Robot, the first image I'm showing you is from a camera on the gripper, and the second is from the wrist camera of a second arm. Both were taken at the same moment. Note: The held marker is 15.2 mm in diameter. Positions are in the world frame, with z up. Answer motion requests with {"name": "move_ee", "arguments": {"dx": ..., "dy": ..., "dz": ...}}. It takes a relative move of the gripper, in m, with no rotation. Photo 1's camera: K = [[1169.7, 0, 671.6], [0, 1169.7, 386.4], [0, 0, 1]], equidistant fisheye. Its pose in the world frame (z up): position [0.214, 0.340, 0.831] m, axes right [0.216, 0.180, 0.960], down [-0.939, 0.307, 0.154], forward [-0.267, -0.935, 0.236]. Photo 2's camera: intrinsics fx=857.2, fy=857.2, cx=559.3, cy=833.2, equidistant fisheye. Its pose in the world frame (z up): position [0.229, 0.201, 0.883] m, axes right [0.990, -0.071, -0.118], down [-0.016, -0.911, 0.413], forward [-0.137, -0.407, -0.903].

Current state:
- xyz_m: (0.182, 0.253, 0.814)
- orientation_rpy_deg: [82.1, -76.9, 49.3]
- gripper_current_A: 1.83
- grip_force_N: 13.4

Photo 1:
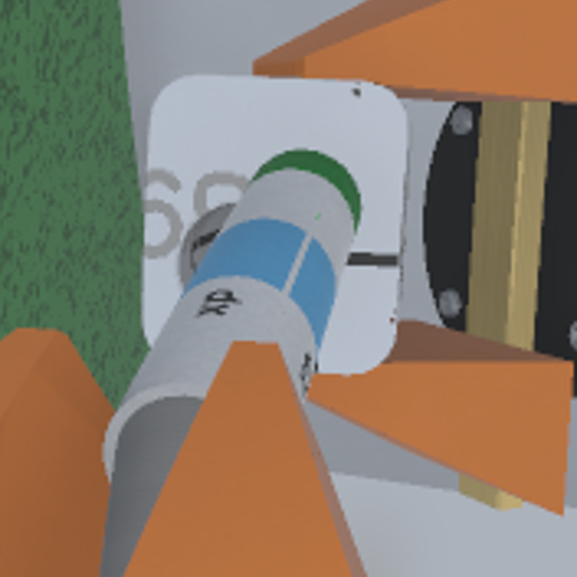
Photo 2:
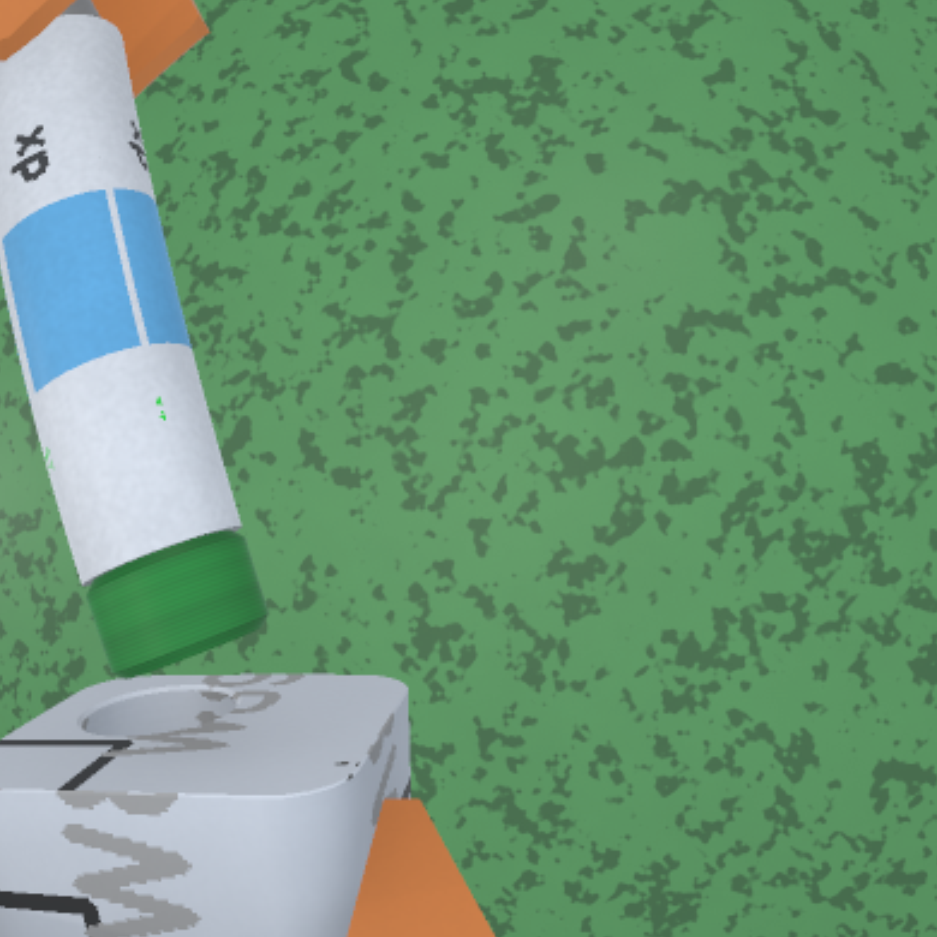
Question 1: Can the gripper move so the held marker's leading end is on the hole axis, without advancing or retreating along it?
{"name": "move_ee", "arguments": {"dx": -0.010, "dy": 0.001, "dz": -0.009}}
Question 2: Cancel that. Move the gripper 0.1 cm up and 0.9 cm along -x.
{"name": "move_ee", "arguments": {"dx": -0.009, "dy": 0.000, "dz": 0.001}}
